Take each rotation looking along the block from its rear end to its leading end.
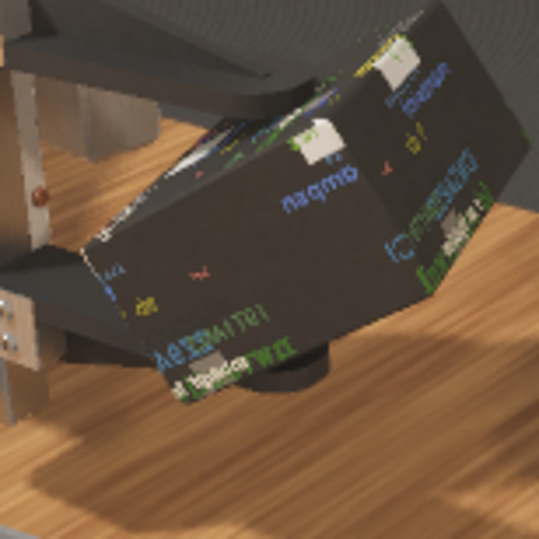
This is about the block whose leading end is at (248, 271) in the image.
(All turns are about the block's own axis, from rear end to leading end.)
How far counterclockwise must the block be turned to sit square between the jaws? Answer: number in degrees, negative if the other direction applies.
31
